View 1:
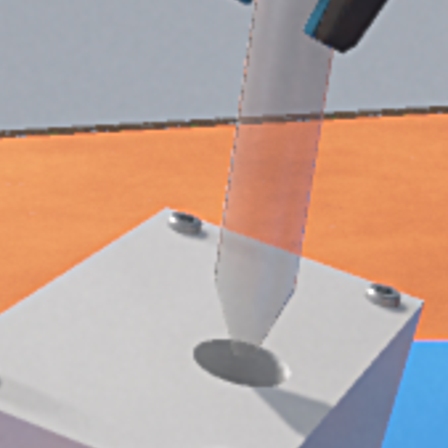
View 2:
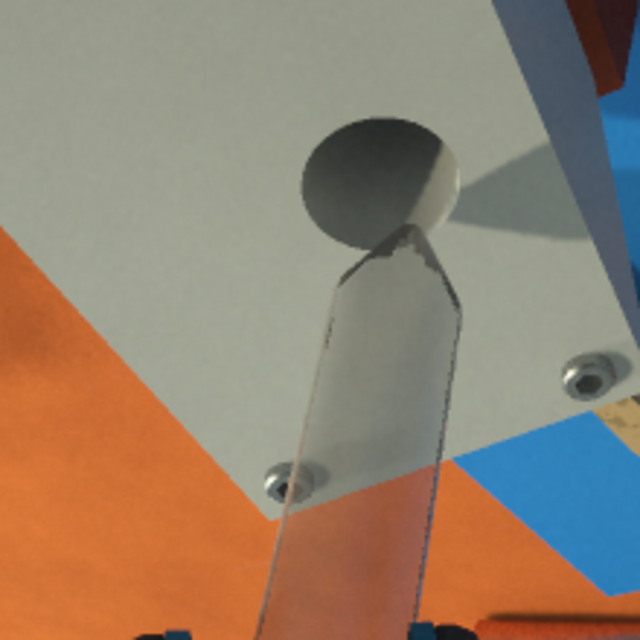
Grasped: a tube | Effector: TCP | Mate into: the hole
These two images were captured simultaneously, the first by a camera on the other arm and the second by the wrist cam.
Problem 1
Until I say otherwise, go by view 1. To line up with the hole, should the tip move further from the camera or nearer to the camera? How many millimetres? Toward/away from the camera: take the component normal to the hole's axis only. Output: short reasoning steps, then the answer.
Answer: View 1: tip at [243, 354], hole at [241, 362]
View 2: tip at [410, 237], hole at [380, 187]
Let g be the gap along the axis, d the offset away from view 1's camera, and s the offset to the right in view 1
s ≈ 0.0 mm
In view 1 it looks 1.1 mm out along the axis: 0.9 g + 0.43 d = 1.1
In view 2 it looks 4.1 mm out along the axis: 0.64 g - 0.62 d - 0.46 s = 4.1
Solving: g = 2.9 mm, d = -3.6 mm
=> 3.6 mm further
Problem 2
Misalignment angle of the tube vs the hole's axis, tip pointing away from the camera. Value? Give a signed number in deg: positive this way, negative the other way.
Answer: -10
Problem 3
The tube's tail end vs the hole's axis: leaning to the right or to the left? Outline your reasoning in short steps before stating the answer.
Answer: Tip at [243, 354]
30 mm back along its center line: [277, 131]
If it were straight, that would be at [296, 144]
The difference has a component of 21.1 px to the left
At about 7.87 px/mm, that's 21.1 / 7.87 = 2.7 mm
Its tail end leans asin(2.7 / 30) = 5° that way, so its tip points to the right
=> Left
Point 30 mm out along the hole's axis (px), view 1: [292, 158]
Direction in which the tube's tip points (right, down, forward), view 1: [-0.15, 0.96, 0.23]
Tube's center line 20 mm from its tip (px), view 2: [379, 400]
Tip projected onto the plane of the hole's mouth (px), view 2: [407, 213]
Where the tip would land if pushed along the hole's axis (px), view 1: [238, 373]
